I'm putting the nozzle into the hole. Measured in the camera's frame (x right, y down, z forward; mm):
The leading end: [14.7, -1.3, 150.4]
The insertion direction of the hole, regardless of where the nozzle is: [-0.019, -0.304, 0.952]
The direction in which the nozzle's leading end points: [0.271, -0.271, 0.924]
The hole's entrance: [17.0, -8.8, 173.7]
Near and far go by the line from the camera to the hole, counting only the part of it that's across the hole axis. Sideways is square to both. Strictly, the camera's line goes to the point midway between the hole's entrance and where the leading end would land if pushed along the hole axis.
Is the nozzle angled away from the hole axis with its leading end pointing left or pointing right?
Right

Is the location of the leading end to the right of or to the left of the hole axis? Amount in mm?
Left, 2.6 mm

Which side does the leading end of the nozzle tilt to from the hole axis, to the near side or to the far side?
Far side
